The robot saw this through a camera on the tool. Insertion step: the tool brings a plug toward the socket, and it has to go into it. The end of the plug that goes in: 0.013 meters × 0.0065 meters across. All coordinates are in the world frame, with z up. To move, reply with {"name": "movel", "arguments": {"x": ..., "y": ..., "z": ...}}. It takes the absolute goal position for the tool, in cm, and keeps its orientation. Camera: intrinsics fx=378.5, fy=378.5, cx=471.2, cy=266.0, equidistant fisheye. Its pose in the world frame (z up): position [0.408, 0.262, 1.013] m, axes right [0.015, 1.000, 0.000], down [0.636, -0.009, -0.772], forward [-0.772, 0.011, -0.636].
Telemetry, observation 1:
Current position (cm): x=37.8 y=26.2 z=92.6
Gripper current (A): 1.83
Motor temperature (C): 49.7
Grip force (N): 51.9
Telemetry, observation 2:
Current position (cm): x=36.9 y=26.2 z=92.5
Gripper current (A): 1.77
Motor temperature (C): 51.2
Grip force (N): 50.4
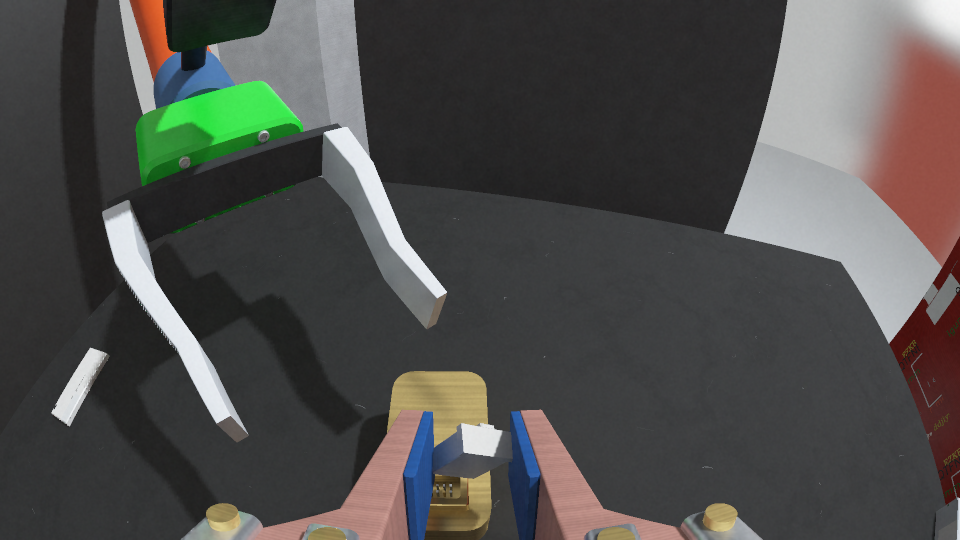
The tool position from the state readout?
x=36.9 y=26.2 z=92.5
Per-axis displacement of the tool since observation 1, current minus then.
x=-0.9 y=0.0 z=-0.1
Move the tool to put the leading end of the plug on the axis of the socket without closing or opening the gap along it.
{"name": "movel", "arguments": {"x": 36.9, "y": 25.7, "z": 92.5}}
